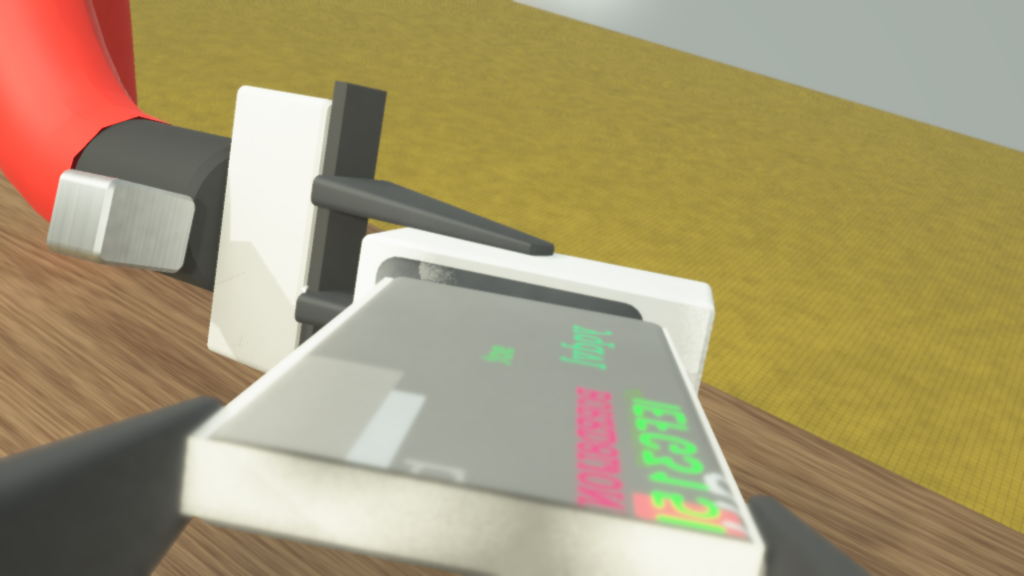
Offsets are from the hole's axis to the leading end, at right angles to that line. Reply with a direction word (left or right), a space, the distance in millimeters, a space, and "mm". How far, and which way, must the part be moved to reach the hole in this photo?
left 8.6 mm

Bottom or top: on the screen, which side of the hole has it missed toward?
bottom

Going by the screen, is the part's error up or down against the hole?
The error is down on the screen.

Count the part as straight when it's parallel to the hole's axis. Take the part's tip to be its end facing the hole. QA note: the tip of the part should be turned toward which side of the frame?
Right

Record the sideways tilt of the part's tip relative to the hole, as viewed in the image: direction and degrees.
Left, 8°

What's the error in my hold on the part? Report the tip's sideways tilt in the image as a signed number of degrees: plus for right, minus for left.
-8°

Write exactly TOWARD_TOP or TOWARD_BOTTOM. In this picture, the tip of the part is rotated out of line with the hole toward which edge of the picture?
TOWARD_TOP
